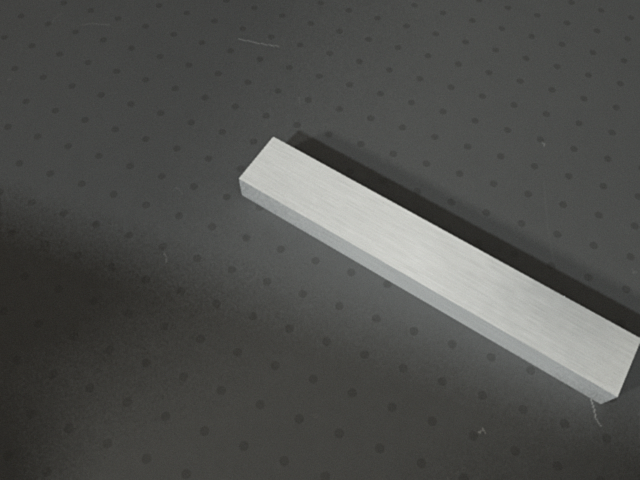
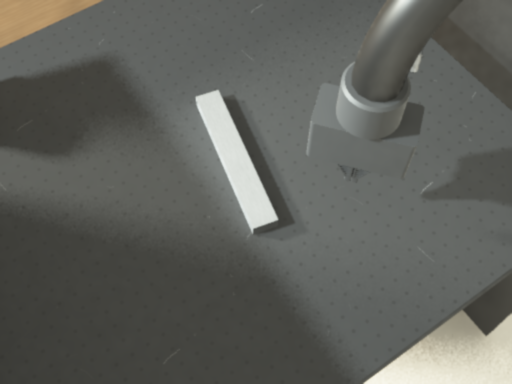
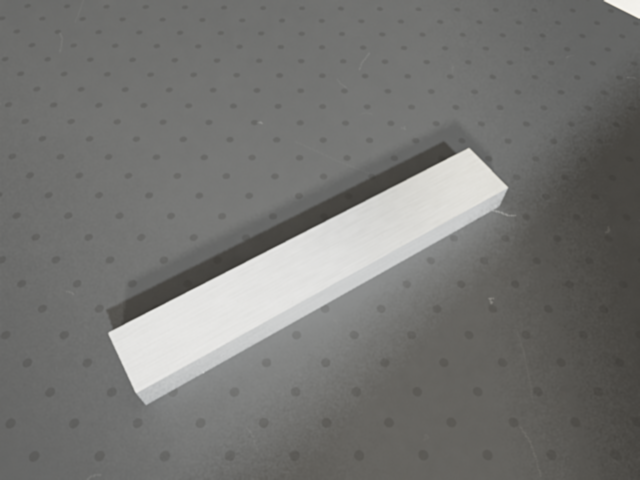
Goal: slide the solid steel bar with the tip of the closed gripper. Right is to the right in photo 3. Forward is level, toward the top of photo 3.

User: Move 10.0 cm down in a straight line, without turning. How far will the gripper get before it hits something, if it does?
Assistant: About 8.2 cm
